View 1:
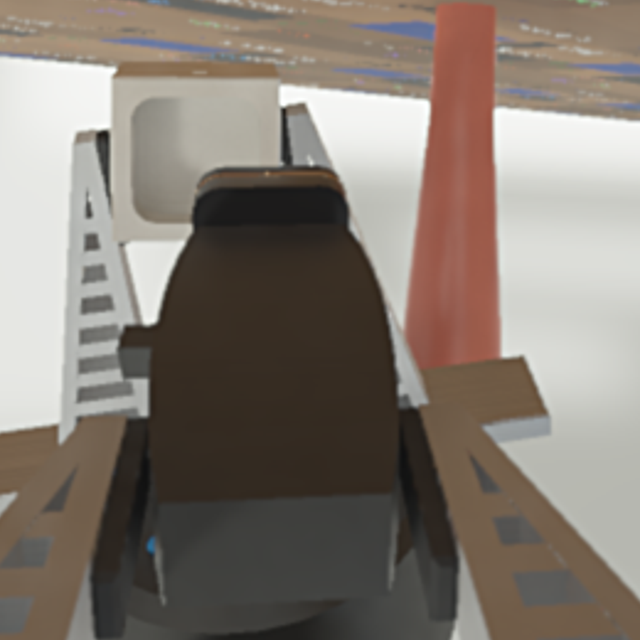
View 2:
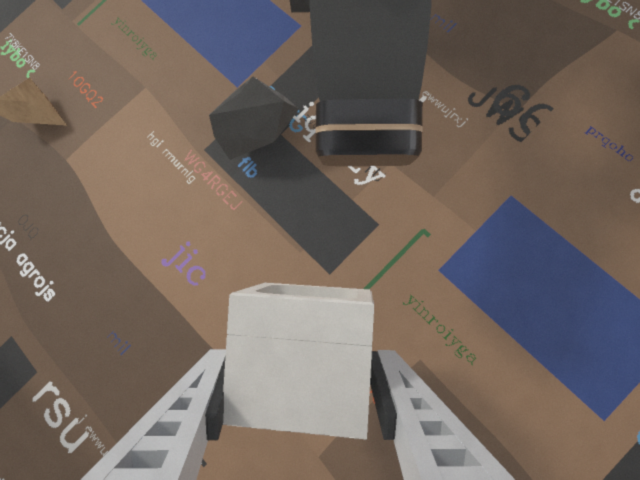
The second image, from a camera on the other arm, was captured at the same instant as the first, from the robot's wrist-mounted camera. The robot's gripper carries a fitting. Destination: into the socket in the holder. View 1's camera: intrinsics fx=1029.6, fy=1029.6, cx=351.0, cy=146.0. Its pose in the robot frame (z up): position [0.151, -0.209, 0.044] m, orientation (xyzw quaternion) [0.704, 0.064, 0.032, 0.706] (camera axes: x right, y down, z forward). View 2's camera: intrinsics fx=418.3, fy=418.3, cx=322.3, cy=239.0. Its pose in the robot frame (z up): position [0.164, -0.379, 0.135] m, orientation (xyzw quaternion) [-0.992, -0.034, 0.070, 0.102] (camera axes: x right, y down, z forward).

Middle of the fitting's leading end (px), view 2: (367, 161)
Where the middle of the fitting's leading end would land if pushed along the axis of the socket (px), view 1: (263, 189)
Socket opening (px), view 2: (310, 290)
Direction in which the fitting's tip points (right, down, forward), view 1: [-0.08, -0.27, 0.96]
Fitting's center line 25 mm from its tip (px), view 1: (273, 314)
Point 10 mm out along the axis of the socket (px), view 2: (312, 243)
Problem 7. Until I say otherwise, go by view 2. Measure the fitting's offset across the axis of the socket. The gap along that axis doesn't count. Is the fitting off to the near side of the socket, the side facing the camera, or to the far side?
near
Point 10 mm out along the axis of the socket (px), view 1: (194, 174)
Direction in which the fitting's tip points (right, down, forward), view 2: [-0.01, 1.00, 0.07]
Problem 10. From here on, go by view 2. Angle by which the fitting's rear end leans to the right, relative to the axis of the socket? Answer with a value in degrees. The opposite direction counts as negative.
-3
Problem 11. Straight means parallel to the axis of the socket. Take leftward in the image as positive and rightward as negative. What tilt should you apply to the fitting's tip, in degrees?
3°
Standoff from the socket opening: 27.0 mm
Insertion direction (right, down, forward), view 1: [-0.13, -0.18, 0.98]
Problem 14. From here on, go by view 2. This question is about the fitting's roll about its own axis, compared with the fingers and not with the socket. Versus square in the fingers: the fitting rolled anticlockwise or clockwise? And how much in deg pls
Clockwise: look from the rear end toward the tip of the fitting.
0°
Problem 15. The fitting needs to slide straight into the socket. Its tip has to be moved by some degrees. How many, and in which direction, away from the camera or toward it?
5 degrees, toward the camera.
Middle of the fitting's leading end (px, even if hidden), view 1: (271, 233)
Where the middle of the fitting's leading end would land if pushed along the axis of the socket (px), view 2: (359, 296)
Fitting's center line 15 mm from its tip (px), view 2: (368, 84)
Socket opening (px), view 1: (196, 161)
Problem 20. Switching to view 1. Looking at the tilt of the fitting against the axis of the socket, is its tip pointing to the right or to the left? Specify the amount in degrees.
Right, 3°
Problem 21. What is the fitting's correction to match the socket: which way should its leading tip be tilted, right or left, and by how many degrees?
Left, 3 degrees
